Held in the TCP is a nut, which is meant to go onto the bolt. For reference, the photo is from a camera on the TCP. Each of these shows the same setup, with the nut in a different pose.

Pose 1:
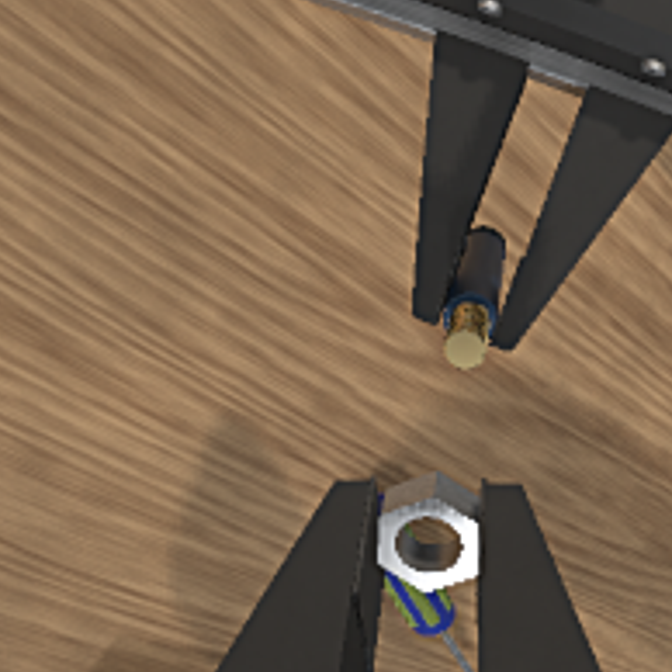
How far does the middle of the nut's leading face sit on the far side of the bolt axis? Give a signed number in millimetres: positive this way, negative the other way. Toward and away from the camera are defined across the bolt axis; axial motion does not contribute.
2
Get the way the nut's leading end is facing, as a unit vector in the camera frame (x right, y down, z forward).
[-0.05, -0.36, 0.93]

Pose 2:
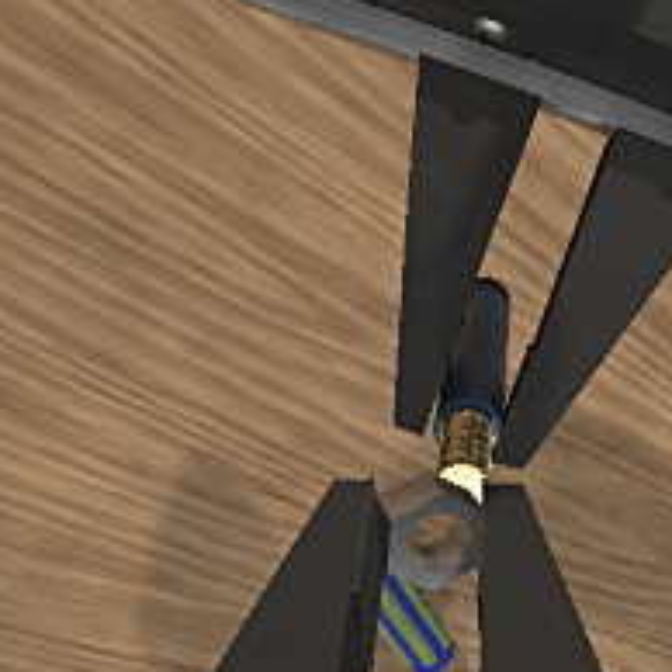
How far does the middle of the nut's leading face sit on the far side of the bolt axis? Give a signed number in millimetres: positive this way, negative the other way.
-1
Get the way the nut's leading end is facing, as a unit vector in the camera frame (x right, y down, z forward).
[-0.41, -0.32, 0.85]
